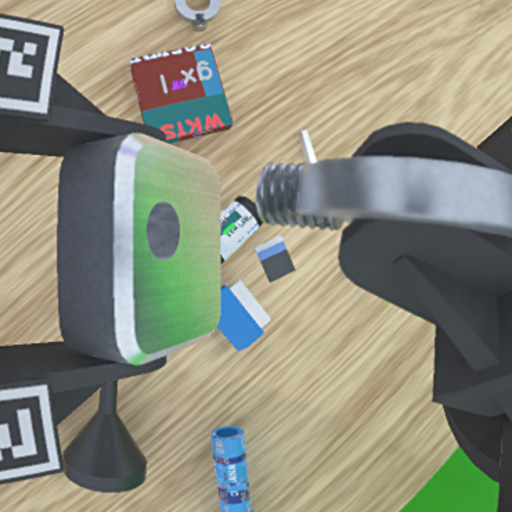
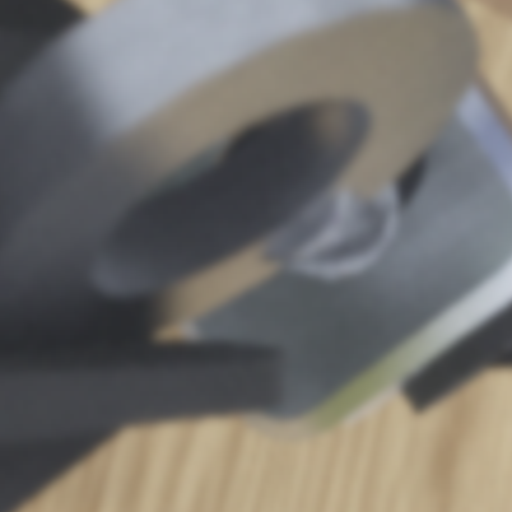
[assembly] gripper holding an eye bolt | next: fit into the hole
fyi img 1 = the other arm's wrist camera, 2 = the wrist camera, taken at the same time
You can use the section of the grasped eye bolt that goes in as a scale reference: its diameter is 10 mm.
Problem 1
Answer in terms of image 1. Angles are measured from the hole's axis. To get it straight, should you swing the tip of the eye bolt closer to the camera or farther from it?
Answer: closer

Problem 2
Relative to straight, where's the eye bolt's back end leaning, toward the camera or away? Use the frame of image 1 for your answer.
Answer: It's leaning toward the camera.

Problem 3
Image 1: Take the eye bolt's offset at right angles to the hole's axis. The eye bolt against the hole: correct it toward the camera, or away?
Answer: toward the camera

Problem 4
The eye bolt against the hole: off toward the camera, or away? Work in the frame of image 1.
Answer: away

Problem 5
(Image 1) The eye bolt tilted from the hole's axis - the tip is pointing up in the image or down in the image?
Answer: Up

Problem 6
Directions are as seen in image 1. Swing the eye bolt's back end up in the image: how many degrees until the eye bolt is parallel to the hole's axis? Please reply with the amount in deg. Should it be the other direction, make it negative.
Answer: 6
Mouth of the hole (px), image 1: [164, 230]
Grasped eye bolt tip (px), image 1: [268, 193]
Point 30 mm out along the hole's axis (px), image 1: [336, 227]
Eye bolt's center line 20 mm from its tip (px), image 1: [398, 202]
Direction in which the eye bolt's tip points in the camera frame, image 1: [-0.92, -0.10, 0.38]
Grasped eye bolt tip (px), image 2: [334, 209]
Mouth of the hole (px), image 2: [367, 161]
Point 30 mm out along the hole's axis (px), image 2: [242, 137]
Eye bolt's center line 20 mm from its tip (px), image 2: [226, 165]
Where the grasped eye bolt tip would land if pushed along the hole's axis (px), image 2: [401, 214]
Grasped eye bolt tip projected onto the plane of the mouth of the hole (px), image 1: [165, 199]

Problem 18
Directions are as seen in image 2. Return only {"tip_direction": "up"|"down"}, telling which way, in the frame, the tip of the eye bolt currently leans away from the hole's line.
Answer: {"tip_direction": "down"}
